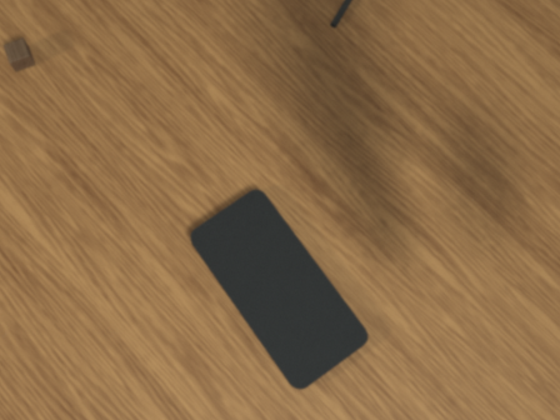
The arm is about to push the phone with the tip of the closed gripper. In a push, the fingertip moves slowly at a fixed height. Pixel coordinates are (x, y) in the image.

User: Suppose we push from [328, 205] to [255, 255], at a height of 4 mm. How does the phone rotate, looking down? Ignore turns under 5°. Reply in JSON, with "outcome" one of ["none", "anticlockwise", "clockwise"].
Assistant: {"outcome": "anticlockwise"}
